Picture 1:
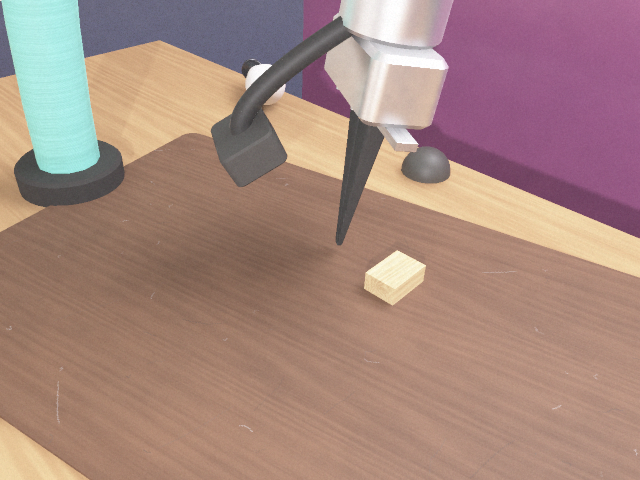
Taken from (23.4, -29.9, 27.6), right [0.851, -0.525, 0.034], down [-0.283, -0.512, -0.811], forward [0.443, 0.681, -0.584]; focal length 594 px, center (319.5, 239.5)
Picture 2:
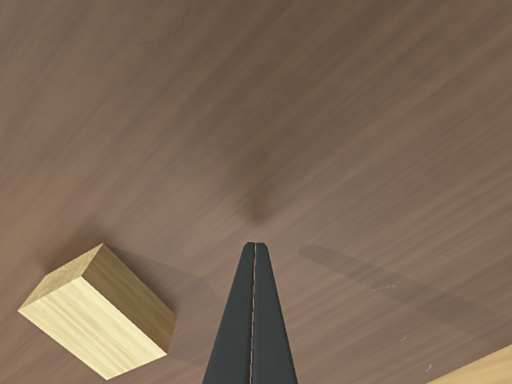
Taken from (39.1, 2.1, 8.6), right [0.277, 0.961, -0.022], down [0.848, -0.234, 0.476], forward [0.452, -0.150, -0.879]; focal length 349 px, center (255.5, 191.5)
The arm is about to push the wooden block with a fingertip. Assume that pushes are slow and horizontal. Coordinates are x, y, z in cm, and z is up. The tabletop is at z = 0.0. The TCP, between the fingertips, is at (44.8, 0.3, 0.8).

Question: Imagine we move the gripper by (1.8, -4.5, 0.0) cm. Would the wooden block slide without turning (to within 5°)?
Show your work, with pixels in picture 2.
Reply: The push goes from (255, 246) to (137, 319).
In picture 2, it goes mostly left.
The center of mass is at (105, 314).
The push's line passes below the center of mass.
Pushing left, below the center of mass, turns it clockwise.
Answer: No

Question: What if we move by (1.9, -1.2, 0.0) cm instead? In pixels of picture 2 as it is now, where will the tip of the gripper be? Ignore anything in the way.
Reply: (236, 302)

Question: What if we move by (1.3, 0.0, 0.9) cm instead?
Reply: (268, 302)

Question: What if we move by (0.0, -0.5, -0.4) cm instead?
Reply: (239, 241)
